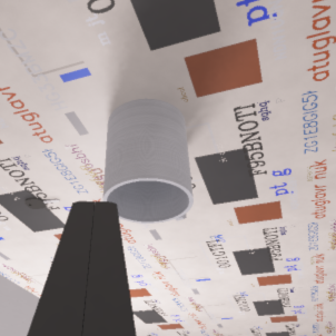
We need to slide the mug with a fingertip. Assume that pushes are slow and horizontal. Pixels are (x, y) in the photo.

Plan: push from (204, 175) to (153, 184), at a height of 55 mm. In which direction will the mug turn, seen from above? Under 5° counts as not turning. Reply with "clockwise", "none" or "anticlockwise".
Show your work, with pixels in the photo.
In the photo, it goes mostly left.
The center of mass is at (149, 158). Projected to the push's height, it's at (150, 172).
The push's line passes below the center of mass.
Pushing left, below the center of mass, turns it clockwise.
Answer: clockwise
